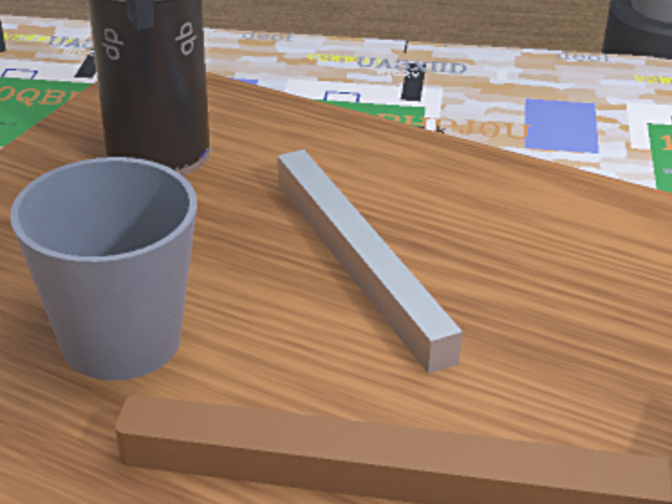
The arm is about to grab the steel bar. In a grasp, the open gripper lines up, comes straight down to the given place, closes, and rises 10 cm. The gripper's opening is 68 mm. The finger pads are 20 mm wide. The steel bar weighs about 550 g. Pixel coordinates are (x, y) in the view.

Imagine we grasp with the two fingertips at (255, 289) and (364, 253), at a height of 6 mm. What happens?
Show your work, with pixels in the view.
Way in: a finger hits the steel bar at (365, 219).
Answer: A finger hits the steel bar on the way in.
